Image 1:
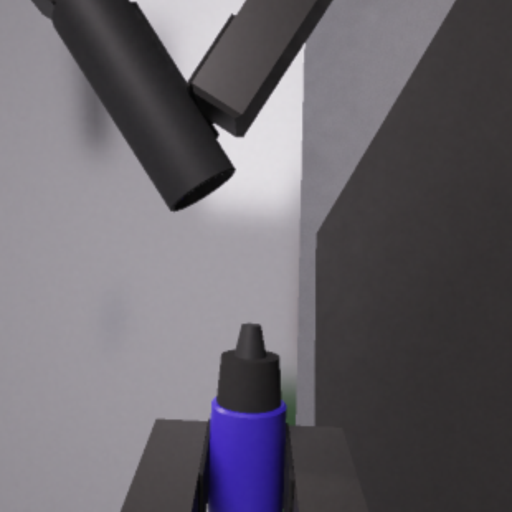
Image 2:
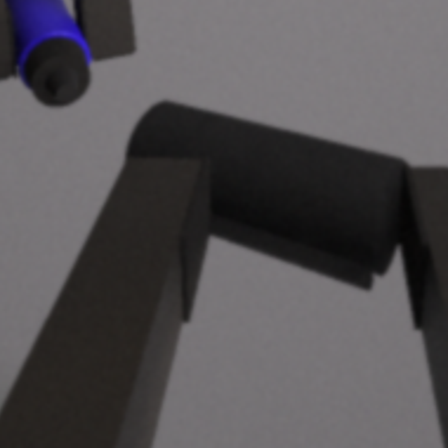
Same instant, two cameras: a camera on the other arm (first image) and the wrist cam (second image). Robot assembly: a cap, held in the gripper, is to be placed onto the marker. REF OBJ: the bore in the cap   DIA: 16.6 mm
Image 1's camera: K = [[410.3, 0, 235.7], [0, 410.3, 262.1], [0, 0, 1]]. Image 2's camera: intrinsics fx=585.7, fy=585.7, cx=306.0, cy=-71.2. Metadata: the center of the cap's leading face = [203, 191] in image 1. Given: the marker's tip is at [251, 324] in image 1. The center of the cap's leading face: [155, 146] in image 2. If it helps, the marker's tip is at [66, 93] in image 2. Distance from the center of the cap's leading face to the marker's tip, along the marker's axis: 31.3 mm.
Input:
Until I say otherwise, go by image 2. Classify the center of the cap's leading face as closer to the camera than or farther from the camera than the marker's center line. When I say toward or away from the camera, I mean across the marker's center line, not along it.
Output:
farther

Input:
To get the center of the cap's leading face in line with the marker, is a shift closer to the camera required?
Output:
yes

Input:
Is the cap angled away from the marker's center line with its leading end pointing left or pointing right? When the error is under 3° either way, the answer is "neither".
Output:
left

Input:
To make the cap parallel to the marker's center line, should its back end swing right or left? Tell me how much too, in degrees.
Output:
33° left
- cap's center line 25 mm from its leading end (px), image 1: [147, 101]
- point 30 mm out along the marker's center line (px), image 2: [91, 159]
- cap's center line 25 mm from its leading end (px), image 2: [261, 177]
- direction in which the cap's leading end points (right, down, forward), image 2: [-0.90, -0.07, 0.43]
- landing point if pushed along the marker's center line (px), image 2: [119, 83]
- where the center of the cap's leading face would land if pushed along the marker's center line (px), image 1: [199, 322]

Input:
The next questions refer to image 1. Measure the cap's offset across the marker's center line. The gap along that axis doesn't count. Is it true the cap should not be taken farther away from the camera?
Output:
Yes
